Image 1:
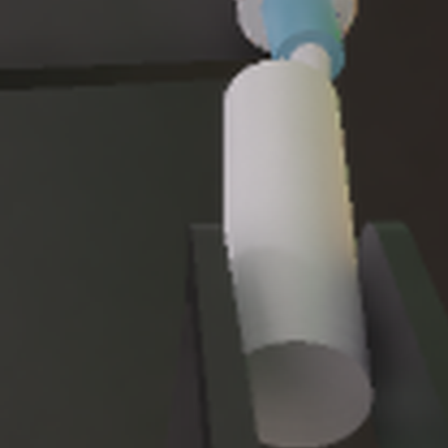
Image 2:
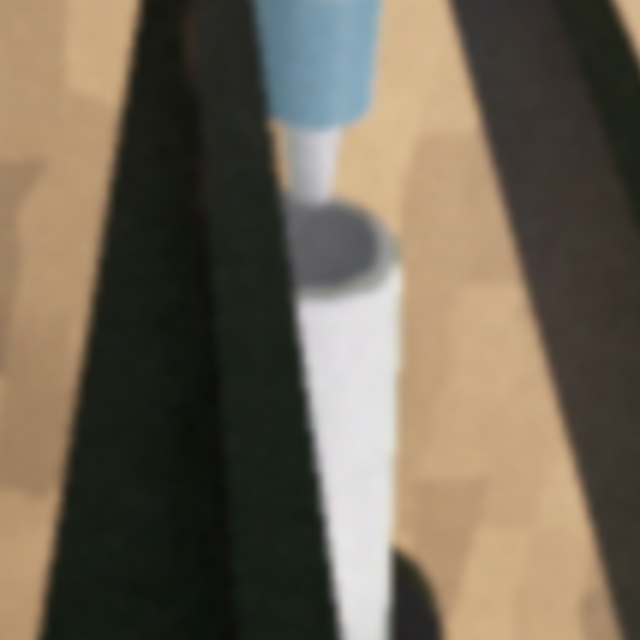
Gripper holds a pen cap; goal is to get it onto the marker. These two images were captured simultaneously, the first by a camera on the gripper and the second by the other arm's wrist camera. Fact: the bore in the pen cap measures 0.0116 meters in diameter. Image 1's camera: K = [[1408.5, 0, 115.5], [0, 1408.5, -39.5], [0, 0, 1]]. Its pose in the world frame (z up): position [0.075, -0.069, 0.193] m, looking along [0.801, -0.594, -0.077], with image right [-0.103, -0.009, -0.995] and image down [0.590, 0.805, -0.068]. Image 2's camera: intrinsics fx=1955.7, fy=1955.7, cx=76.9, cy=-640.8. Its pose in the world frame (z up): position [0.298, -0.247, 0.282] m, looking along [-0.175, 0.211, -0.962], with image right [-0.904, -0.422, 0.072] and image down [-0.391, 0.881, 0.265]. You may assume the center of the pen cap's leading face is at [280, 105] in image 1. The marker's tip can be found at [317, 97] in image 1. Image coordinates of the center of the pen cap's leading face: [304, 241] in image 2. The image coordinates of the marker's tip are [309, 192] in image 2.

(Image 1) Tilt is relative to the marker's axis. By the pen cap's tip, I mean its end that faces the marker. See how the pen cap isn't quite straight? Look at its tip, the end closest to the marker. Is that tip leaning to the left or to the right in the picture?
Right
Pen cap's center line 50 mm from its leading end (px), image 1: [297, 396]
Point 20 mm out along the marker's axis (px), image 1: [340, 194]
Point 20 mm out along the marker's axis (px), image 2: [301, 404]
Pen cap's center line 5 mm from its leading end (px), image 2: [303, 299]
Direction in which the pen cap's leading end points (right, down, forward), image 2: [0.01, -0.99, -0.16]
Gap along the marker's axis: 0.7 mm
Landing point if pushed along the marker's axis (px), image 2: [305, 233]
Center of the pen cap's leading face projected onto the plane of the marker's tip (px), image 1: [280, 102]
